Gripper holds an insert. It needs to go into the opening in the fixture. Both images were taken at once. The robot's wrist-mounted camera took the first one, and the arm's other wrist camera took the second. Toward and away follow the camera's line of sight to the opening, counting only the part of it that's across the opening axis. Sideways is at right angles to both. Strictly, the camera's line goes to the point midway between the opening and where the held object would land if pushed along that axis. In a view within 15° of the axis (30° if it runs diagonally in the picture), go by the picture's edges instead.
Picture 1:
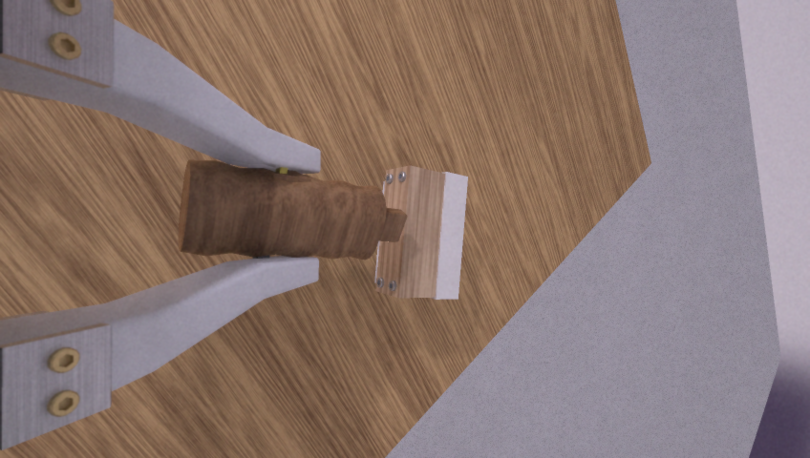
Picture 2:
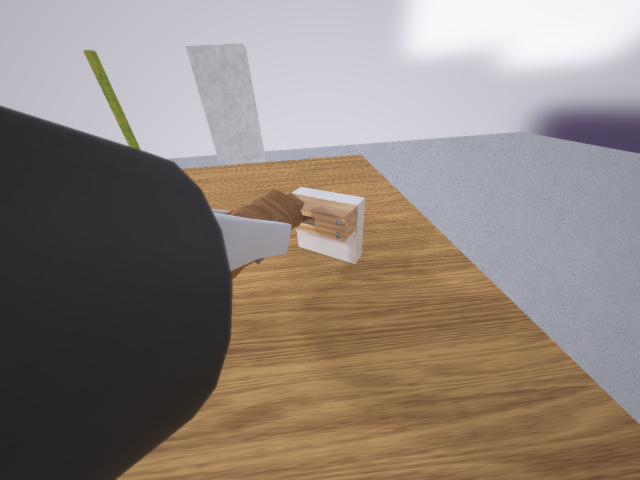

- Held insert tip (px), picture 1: (399, 225)
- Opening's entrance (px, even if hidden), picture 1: (393, 226)
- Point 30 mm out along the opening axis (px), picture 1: (342, 220)
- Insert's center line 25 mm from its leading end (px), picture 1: (351, 221)
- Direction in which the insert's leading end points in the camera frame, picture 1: [0.81, 0.07, 0.58]
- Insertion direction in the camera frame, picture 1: [0.81, 0.09, 0.58]
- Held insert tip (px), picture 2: (296, 200)
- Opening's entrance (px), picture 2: (306, 220)
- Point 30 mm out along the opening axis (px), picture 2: (285, 237)
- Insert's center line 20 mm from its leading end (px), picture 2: (280, 210)
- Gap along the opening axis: 12.0 mm
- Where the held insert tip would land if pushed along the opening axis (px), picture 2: (304, 195)
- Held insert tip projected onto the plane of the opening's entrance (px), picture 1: (420, 228)
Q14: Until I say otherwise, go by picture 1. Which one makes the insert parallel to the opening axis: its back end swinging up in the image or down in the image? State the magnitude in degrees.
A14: 1 degree up
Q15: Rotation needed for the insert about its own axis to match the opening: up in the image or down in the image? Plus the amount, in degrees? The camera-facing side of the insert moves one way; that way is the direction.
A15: 26 degrees up
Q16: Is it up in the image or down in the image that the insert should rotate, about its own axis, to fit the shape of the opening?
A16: Up
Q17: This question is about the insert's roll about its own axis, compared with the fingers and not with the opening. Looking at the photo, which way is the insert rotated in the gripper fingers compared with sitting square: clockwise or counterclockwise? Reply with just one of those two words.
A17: clockwise
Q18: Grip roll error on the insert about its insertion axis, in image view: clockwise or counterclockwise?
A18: clockwise
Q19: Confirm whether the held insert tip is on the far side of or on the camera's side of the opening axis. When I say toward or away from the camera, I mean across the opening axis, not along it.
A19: Camera's side
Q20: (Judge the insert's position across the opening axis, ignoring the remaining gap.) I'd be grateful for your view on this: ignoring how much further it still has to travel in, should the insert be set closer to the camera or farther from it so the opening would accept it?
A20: farther
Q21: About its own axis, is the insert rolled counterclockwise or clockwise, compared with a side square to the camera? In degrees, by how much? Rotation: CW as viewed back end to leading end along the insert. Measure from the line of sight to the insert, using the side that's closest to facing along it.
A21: 24 degrees clockwise
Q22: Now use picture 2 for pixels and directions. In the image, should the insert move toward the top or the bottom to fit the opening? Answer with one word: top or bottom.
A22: bottom
